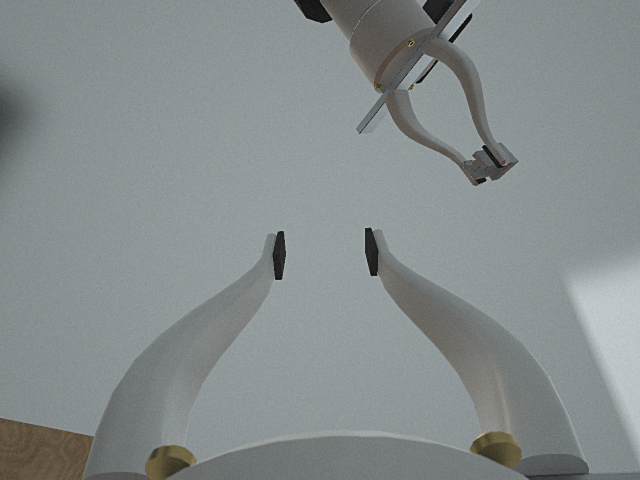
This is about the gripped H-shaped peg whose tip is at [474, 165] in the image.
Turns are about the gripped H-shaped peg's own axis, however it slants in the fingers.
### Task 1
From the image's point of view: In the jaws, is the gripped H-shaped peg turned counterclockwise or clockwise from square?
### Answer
counterclockwise

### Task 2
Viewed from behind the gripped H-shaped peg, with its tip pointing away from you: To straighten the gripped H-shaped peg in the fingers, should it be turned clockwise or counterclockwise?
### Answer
counterclockwise
